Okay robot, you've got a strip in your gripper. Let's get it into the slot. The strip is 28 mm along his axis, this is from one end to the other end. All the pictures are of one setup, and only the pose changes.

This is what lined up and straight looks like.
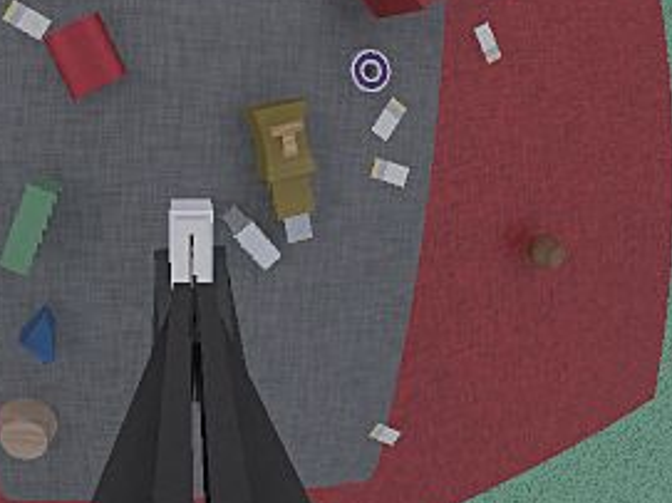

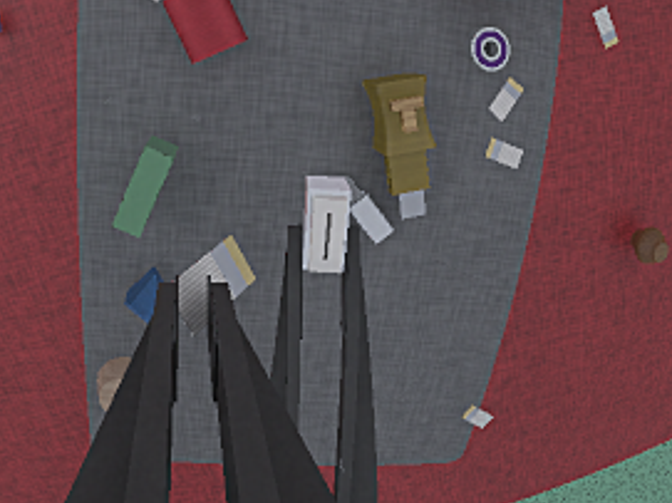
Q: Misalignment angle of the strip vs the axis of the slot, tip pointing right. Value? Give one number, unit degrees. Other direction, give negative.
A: 29

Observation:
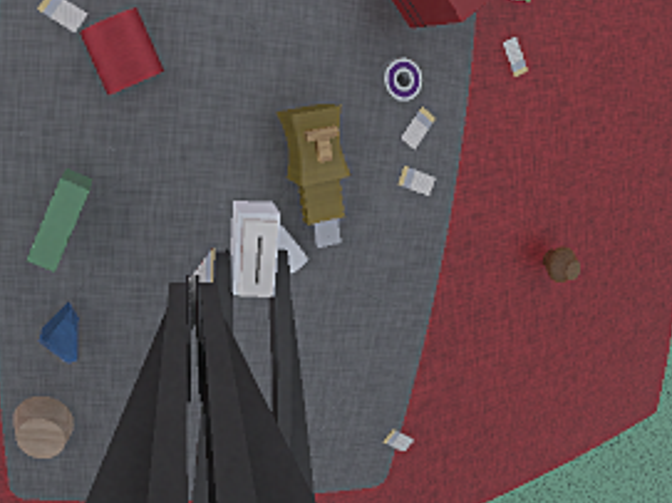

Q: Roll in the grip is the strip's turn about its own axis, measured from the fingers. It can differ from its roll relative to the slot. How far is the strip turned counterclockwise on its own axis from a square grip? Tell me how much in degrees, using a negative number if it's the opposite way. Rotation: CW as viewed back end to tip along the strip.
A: 0

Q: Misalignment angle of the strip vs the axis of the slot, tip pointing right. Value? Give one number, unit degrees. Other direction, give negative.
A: 13

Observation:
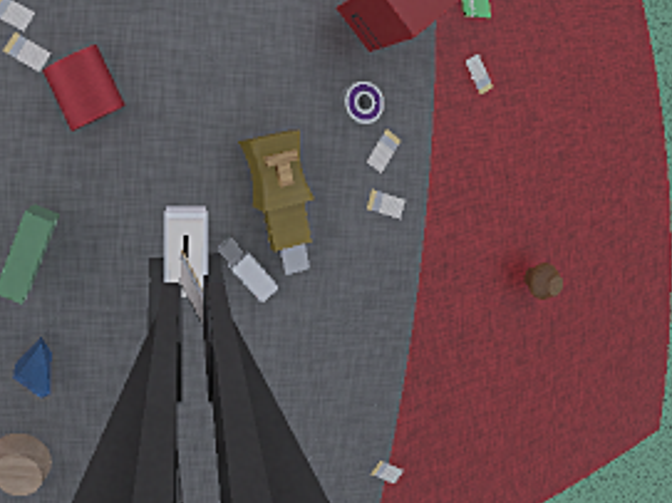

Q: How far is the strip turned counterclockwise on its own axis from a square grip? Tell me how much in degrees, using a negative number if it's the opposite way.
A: 27

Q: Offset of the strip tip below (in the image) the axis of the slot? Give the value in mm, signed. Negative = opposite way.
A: 1

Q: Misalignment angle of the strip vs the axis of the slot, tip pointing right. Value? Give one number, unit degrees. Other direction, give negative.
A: 0

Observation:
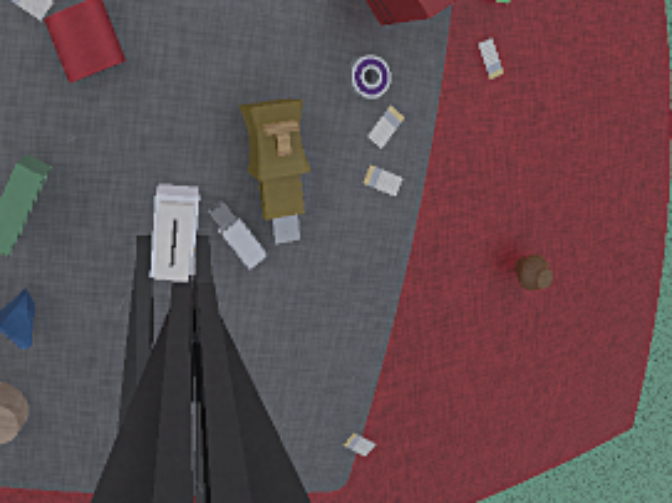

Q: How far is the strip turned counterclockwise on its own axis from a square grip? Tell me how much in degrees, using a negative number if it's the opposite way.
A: 0

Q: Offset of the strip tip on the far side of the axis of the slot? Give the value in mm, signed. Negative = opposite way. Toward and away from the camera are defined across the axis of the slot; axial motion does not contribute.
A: 5

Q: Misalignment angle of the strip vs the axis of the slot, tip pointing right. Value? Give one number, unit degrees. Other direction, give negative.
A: 1

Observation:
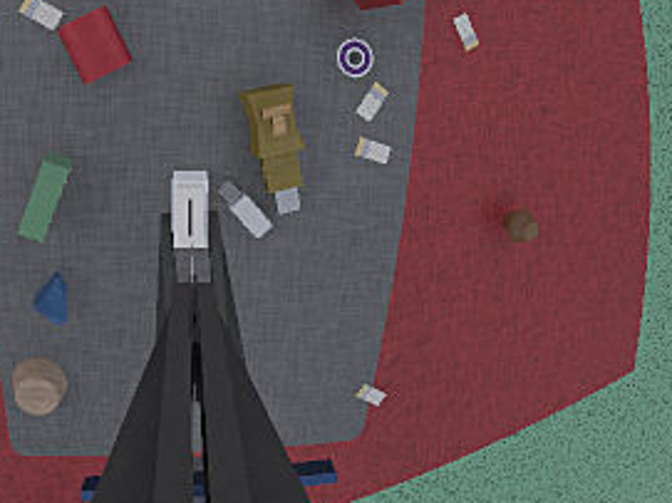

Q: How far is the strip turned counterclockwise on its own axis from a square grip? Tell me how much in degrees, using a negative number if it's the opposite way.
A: 0

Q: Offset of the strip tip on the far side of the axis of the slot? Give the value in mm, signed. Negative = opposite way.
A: 0

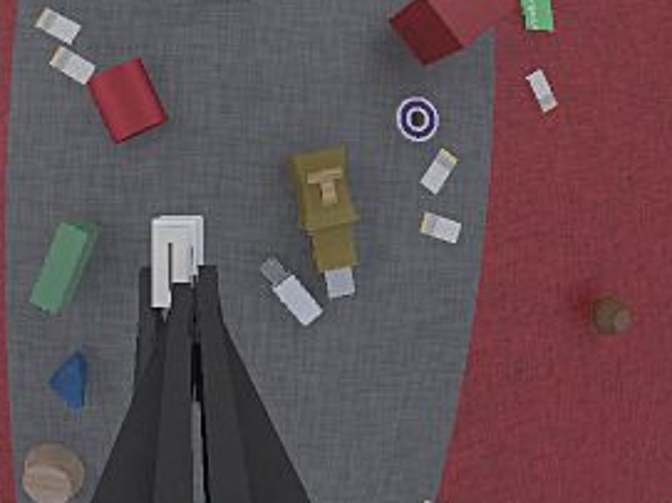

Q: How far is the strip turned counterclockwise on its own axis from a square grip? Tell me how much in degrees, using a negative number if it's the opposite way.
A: 0

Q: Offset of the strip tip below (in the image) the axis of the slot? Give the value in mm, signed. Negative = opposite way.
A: 0

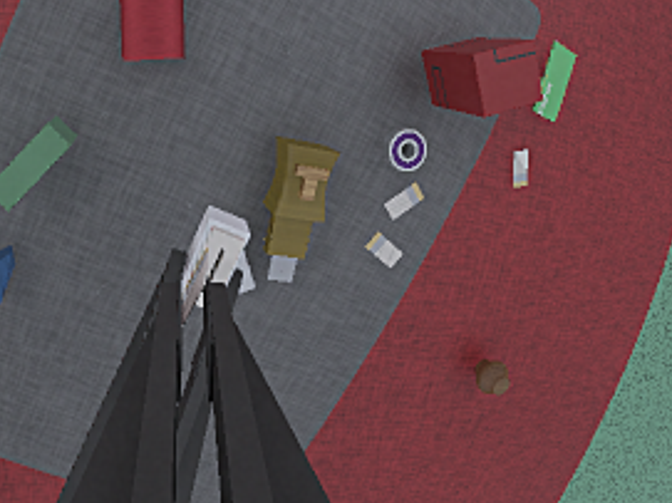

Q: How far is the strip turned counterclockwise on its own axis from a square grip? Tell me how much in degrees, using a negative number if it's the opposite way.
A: -26

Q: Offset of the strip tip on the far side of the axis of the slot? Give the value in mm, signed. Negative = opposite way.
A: -3

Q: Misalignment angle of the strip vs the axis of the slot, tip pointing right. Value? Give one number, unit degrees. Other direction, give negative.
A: 2
